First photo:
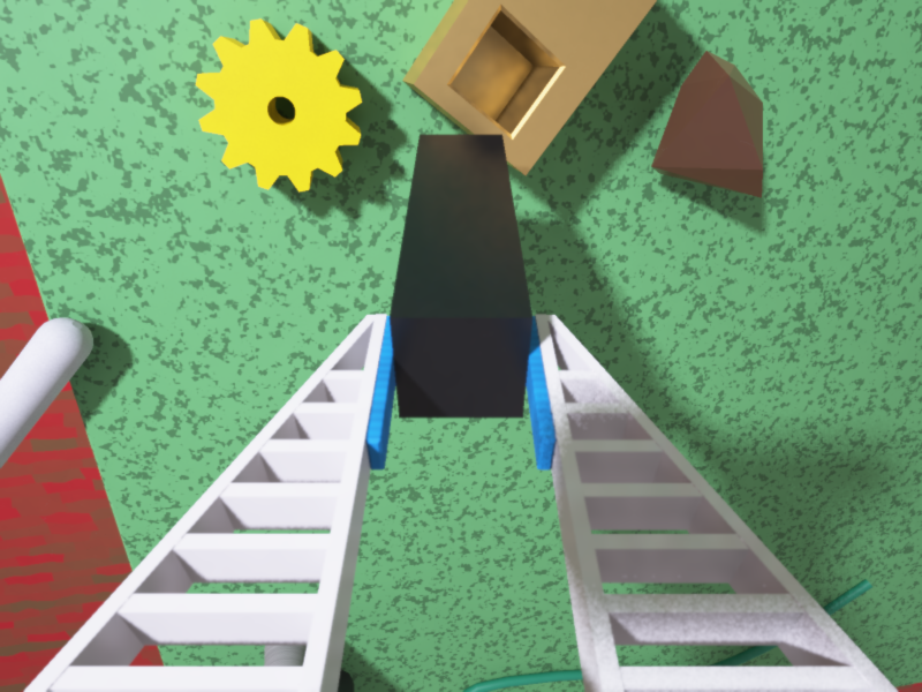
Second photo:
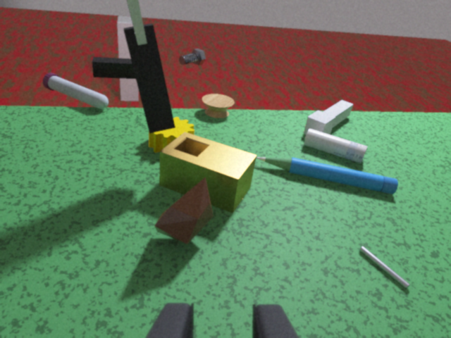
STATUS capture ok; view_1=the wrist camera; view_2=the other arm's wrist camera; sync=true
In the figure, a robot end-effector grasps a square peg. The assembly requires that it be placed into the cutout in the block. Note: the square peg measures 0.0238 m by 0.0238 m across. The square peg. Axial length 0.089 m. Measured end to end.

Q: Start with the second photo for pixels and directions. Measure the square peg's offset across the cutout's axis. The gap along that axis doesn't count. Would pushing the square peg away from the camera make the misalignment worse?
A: Yes
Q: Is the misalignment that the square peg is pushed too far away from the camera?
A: Yes
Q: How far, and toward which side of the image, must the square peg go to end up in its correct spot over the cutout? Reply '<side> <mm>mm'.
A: right 28.7mm
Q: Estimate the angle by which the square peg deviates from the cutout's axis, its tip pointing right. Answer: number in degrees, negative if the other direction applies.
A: 14
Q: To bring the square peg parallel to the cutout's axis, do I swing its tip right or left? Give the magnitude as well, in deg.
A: 14° left
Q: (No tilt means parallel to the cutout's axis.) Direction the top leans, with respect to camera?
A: Away from the camera.
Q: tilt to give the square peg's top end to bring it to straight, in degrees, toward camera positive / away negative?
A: +8°
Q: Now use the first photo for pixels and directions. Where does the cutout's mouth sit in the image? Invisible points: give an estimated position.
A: [506, 75]
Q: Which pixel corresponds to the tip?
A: [461, 174]
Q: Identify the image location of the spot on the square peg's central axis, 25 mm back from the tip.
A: [461, 211]
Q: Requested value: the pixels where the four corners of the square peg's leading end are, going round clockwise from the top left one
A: [419, 134], [502, 134], [498, 211], [423, 211]
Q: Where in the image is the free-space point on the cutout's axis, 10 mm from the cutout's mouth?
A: [515, 76]
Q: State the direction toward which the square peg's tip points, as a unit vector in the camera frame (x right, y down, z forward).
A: [0.00, -0.63, 0.77]
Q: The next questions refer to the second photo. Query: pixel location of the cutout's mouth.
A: [191, 146]
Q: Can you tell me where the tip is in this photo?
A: [161, 126]
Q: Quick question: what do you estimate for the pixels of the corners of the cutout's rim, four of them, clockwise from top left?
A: [173, 148], [186, 137], [208, 145], [196, 156]
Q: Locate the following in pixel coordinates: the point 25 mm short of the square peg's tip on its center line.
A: [155, 100]
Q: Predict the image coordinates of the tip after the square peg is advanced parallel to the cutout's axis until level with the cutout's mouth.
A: [161, 138]
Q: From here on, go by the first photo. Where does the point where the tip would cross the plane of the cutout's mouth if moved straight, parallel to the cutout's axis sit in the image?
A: [454, 167]
